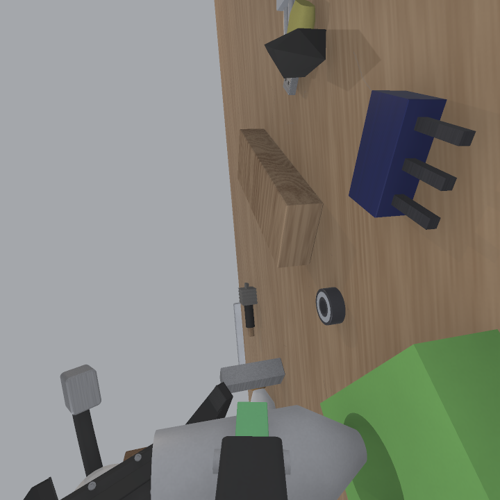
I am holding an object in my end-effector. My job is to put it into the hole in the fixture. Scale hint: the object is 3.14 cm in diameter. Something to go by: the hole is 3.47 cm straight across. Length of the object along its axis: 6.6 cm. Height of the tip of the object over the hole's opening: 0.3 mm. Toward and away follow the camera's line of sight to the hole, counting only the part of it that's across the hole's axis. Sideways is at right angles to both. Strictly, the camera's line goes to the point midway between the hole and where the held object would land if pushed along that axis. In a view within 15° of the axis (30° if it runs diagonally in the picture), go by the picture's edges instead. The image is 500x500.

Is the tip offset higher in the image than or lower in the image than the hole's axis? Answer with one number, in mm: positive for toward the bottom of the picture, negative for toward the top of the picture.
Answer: -7.4
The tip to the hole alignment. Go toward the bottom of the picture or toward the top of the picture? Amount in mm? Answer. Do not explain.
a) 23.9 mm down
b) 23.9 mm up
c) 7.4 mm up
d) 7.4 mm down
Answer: d
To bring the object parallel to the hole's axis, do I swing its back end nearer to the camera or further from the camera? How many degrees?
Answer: 0.4° nearer
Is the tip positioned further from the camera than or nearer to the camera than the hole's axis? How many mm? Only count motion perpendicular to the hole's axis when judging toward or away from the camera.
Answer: 0.7 mm further
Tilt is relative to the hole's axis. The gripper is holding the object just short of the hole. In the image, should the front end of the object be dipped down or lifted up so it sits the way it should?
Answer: up
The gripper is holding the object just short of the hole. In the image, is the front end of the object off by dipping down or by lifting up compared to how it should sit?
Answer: down
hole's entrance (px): [369, 471]
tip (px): [358, 445]
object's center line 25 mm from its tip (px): [288, 460]
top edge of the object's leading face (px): [353, 429]
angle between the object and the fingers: 77.3°
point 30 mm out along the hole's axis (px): [281, 494]
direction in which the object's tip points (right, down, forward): [0.98, -0.08, 0.20]
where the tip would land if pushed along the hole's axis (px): [359, 445]
